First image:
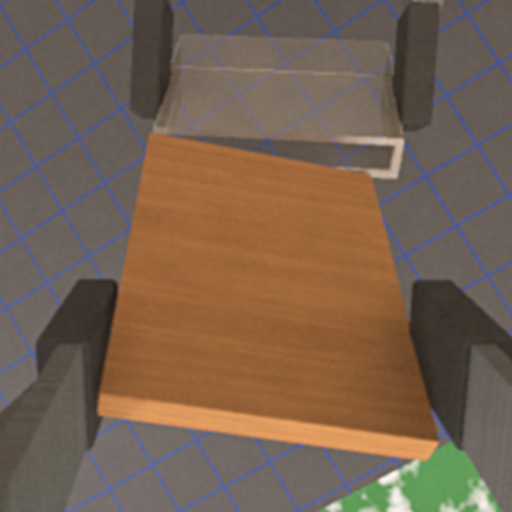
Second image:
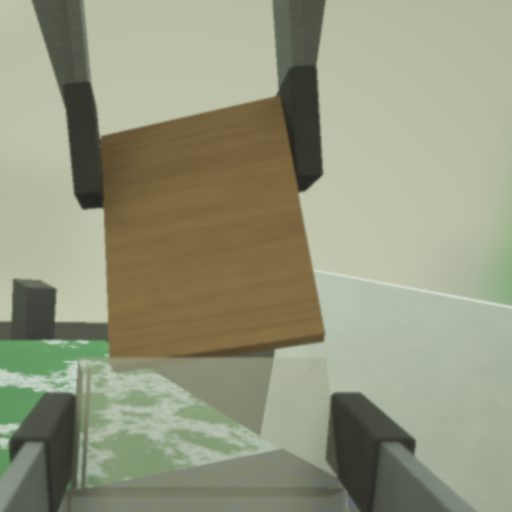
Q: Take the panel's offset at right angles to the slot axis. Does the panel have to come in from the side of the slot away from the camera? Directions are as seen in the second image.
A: Yes
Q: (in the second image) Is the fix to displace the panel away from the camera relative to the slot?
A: No
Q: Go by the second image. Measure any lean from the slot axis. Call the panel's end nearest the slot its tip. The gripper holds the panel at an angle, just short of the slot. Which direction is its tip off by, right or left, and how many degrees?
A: Right, 4 degrees
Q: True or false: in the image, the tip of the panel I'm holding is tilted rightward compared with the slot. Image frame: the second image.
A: True
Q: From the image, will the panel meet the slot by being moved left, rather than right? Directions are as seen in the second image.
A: Yes
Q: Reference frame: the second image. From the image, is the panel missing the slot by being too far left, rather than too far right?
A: No
